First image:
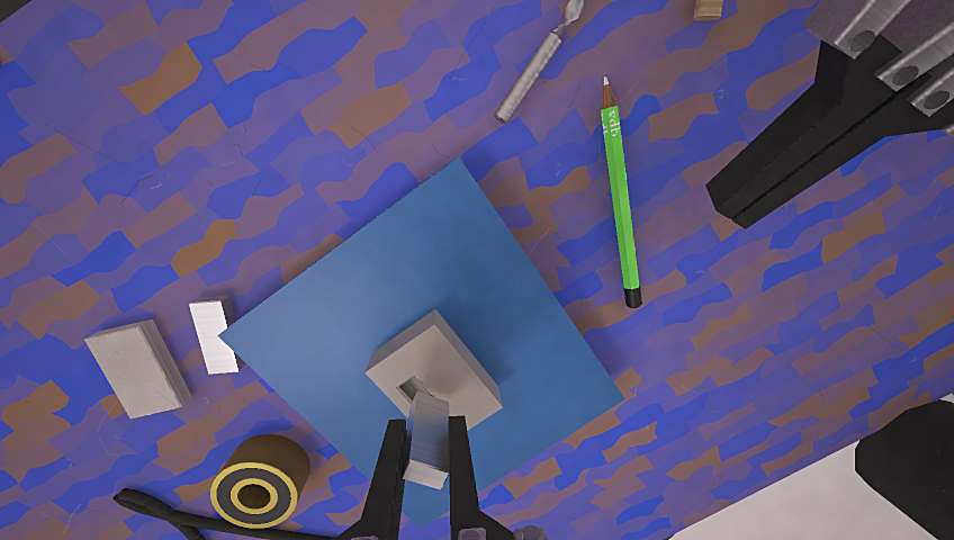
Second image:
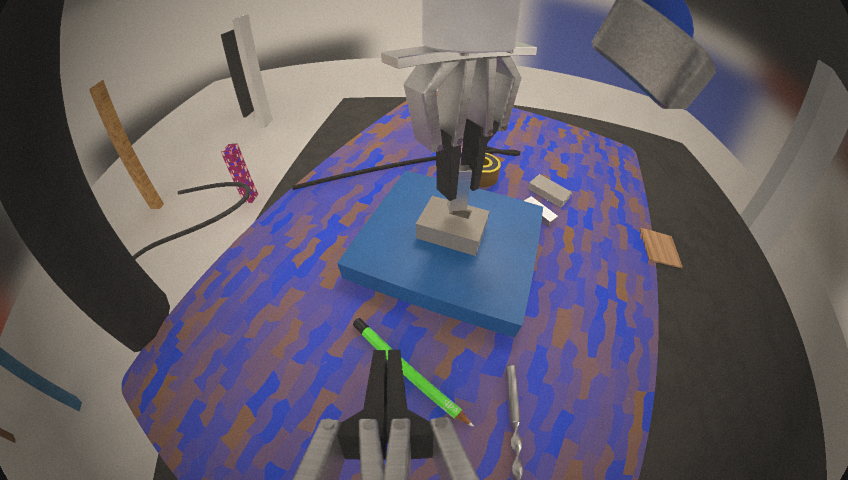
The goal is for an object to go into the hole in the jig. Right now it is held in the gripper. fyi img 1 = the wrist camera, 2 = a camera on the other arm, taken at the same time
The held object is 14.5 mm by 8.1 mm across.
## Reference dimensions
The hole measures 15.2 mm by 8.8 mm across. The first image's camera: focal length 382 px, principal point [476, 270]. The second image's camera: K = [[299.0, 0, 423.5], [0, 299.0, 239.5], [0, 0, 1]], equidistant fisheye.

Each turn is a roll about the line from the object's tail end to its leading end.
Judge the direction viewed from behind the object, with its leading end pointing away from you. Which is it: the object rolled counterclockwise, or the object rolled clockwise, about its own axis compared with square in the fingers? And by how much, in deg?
24° clockwise
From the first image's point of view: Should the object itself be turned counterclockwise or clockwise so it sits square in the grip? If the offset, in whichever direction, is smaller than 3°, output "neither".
Counterclockwise
